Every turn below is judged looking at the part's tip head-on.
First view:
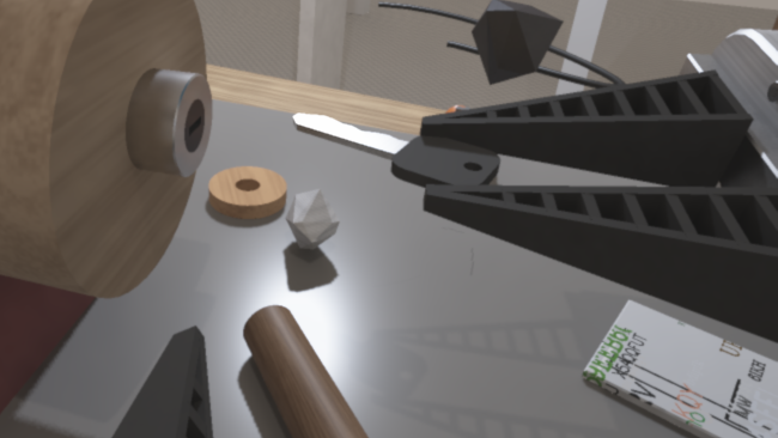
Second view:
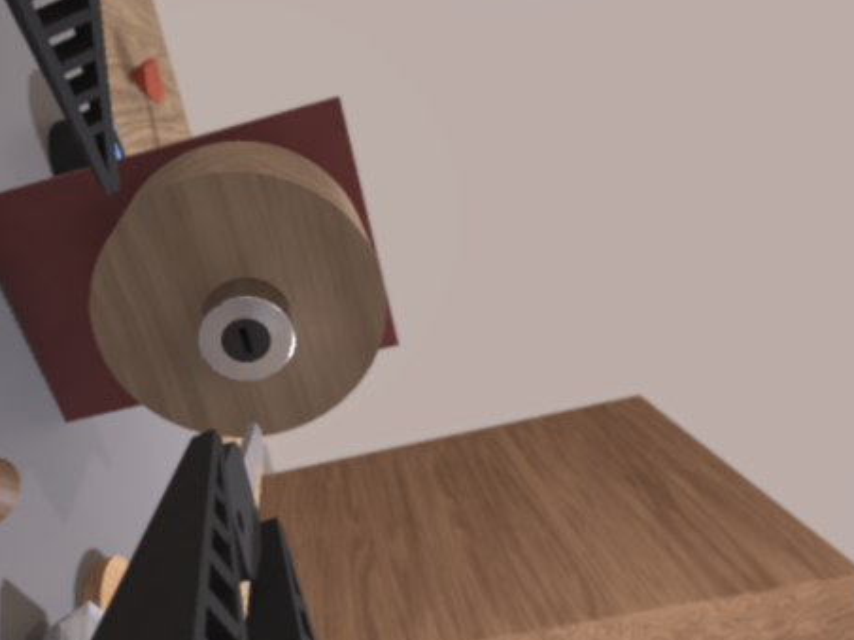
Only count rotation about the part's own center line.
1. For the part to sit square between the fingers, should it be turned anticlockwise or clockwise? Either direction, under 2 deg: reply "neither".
clockwise
